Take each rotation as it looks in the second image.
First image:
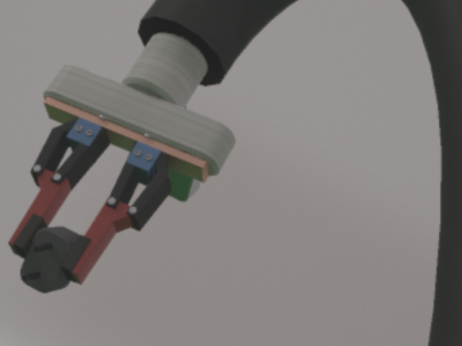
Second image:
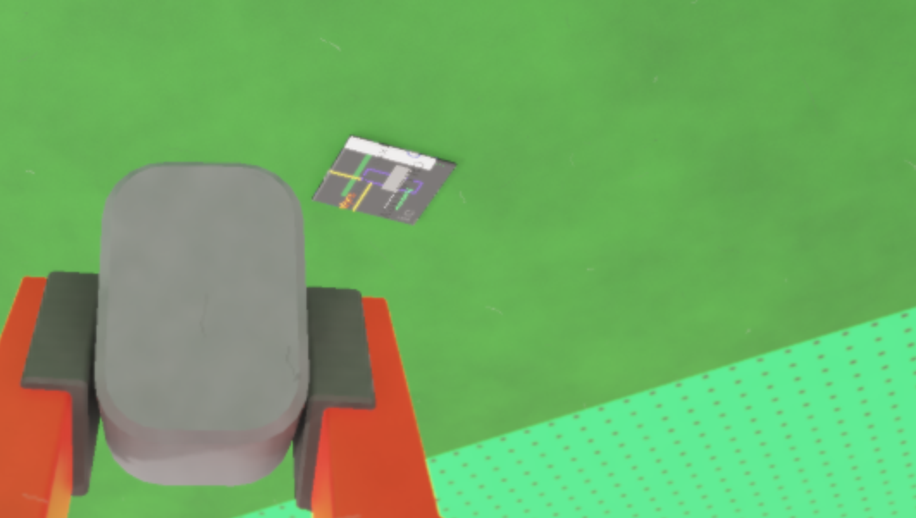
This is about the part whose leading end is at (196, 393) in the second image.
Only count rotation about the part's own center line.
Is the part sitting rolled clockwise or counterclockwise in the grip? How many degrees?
Counterclockwise, 3°

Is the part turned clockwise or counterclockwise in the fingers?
Counterclockwise
